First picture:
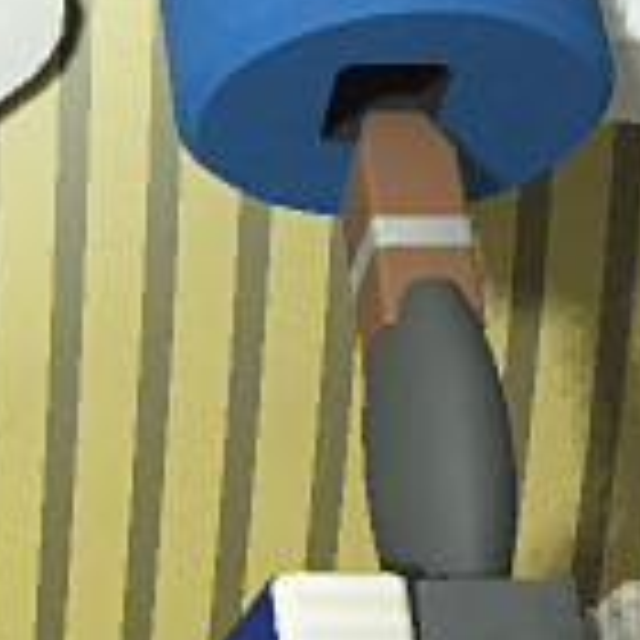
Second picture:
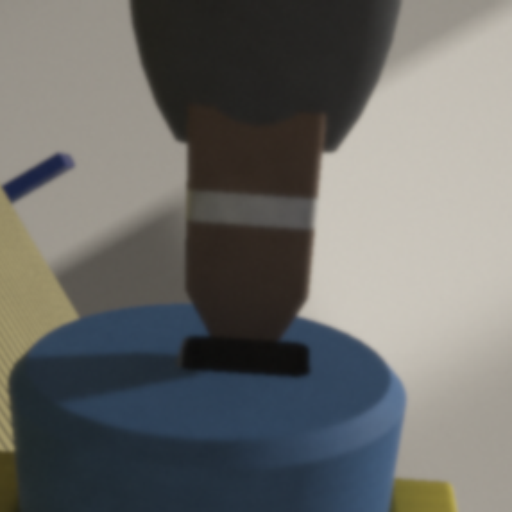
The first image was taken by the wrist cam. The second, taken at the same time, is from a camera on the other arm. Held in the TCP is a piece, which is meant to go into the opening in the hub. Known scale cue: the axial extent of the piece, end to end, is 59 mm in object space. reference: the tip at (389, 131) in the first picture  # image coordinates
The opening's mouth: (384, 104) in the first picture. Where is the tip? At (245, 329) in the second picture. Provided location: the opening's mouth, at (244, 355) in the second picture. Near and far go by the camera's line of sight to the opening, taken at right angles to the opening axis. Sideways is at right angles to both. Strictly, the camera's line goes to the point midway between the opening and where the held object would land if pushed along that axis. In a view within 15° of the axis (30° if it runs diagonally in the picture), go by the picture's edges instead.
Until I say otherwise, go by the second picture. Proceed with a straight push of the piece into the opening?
Yes. It's lined up and straight, so push it straight in.
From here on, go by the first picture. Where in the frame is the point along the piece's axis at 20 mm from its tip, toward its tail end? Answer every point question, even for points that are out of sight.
(425, 371)
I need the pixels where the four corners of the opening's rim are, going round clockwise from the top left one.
(338, 64), (456, 64), (426, 142), (317, 143)
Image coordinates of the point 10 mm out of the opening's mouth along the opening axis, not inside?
(403, 218)
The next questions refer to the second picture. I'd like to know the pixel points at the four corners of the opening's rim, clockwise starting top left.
(184, 334), (309, 342), (310, 378), (173, 369)
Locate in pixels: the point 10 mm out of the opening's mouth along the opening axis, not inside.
(250, 244)
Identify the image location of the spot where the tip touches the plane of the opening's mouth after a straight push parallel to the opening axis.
(244, 355)
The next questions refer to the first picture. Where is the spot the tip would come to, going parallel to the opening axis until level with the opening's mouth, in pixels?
(384, 104)
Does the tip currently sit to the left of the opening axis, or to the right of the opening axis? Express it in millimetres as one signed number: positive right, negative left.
0
